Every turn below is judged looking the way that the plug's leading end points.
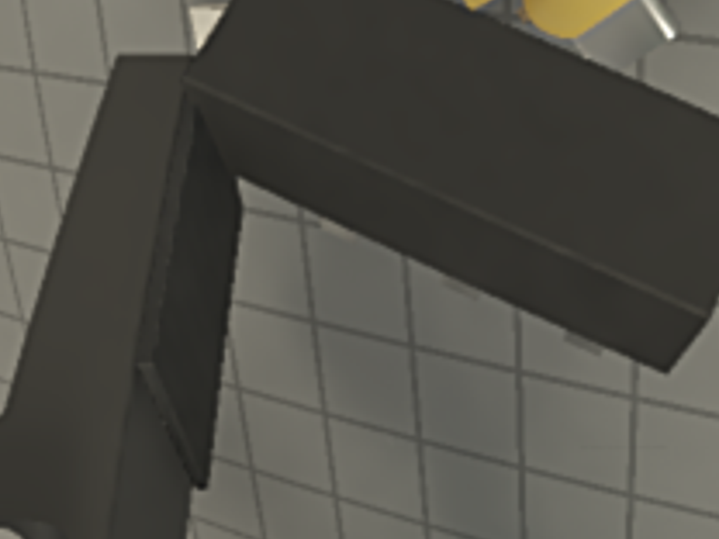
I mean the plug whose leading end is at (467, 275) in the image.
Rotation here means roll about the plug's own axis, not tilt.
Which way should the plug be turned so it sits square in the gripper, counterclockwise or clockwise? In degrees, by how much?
Counterclockwise, 25°
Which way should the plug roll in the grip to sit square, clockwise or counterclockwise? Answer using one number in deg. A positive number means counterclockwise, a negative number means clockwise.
25
